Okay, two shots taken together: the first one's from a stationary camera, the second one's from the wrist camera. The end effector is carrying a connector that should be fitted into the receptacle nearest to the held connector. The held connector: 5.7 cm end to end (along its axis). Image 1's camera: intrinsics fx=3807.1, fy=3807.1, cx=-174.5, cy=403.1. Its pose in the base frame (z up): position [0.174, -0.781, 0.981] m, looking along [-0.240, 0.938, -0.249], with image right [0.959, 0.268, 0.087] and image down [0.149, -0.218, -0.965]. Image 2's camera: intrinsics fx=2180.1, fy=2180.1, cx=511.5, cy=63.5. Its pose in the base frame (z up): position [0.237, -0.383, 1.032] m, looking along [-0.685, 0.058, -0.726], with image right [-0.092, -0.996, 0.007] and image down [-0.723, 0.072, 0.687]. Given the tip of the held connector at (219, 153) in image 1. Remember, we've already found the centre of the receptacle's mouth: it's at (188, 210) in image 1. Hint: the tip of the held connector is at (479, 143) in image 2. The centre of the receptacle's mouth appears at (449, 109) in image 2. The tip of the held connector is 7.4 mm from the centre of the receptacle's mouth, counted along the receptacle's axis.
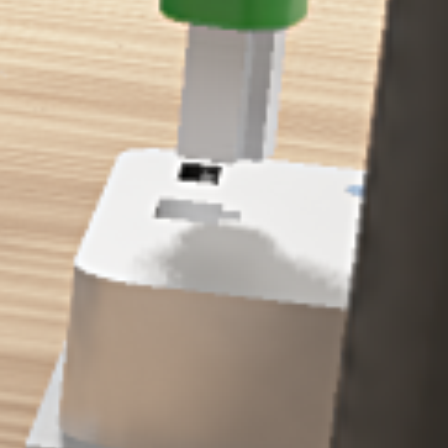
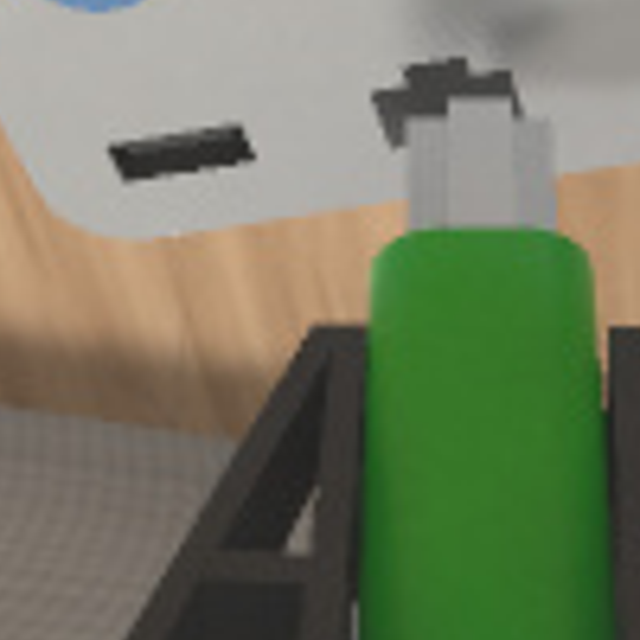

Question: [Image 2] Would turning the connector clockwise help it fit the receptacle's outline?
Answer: No.
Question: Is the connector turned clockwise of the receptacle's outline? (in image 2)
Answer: Yes.
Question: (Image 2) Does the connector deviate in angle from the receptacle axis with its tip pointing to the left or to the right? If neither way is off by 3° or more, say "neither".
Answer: neither
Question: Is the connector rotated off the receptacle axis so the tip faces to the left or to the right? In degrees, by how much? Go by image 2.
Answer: 1° left
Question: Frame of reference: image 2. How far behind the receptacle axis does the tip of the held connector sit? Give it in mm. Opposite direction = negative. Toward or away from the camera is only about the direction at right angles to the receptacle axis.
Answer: -3.5
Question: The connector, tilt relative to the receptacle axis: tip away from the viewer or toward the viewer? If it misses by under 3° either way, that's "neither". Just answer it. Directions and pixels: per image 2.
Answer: neither
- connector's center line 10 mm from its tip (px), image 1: (228, 63)
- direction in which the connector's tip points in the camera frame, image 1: [-0.07, 0.96, 0.26]
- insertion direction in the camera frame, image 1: [-0.09, 0.96, 0.25]
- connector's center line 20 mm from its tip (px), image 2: (482, 336)
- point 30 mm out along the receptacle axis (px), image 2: (443, 390)
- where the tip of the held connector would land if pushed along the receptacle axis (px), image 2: (479, 80)
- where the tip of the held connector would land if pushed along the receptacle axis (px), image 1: (212, 219)
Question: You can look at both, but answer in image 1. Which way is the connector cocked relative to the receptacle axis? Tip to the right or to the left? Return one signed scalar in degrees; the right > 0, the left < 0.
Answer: 1
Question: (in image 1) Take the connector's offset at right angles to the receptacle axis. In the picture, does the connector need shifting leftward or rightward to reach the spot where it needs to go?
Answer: It needs shifting leftward.
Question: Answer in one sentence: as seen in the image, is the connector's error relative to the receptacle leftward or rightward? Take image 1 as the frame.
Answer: Its error is rightward.
